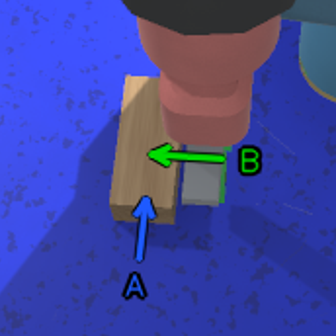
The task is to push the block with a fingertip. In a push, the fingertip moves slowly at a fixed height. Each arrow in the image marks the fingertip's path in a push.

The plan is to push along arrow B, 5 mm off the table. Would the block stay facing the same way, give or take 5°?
Yes.
